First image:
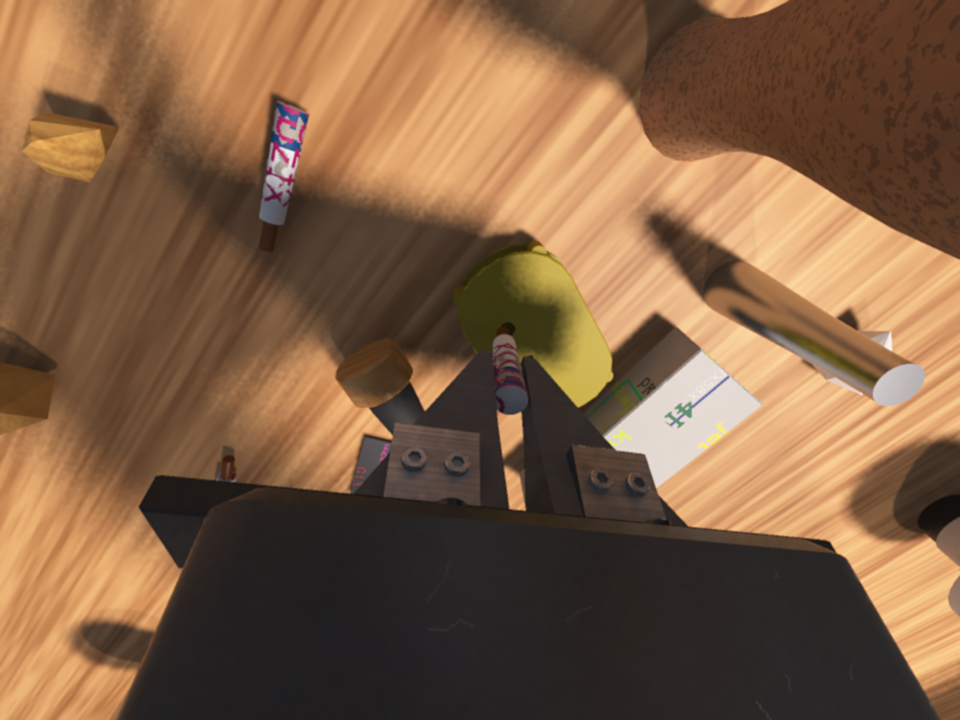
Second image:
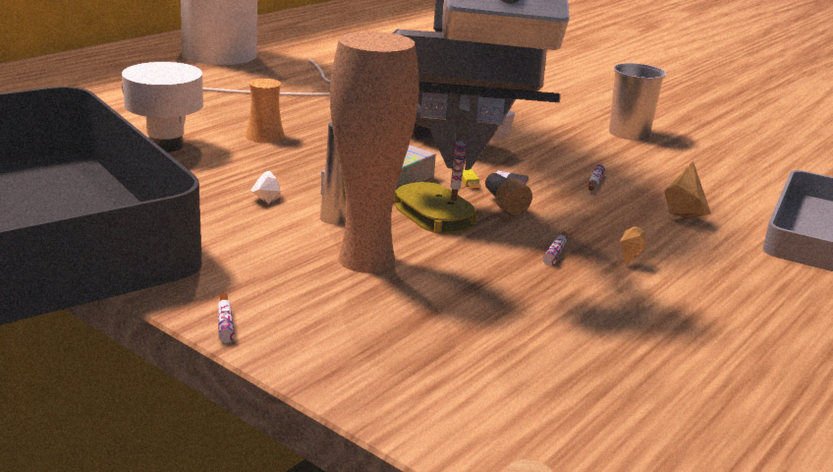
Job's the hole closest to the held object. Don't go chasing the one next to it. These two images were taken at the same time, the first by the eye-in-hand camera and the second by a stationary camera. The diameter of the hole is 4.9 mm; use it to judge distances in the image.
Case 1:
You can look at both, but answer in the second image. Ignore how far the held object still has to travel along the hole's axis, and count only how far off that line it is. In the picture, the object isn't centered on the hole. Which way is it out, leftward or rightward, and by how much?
Rightward, 1.9 mm
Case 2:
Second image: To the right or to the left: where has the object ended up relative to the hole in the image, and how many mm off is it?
To the right, 1.9 mm
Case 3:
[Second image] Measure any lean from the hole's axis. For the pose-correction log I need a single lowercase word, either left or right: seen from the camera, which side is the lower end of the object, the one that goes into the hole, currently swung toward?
left
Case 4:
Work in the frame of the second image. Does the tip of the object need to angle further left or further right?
Further right
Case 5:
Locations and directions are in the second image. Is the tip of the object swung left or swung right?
It's swung left.
